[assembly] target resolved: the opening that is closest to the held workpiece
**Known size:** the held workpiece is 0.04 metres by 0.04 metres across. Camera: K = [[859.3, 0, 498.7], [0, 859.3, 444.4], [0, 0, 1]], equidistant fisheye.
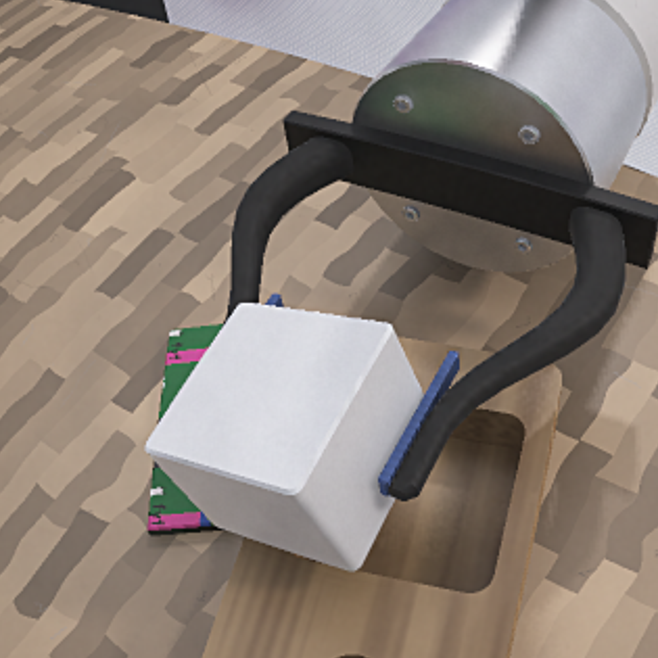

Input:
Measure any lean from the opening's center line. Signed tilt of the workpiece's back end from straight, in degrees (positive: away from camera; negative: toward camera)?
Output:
+6°
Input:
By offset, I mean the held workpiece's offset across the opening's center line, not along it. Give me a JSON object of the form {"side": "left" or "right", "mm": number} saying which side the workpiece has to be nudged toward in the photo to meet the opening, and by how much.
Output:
{"side": "right", "mm": 18}
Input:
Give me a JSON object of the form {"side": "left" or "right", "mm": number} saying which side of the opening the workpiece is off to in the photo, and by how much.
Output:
{"side": "left", "mm": 18}
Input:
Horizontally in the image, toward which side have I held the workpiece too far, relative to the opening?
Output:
The left.
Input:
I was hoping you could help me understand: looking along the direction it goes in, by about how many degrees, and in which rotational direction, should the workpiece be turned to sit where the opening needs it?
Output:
11° counterclockwise
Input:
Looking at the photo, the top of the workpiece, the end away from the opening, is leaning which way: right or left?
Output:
left
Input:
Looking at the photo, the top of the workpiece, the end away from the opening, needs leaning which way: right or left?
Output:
right
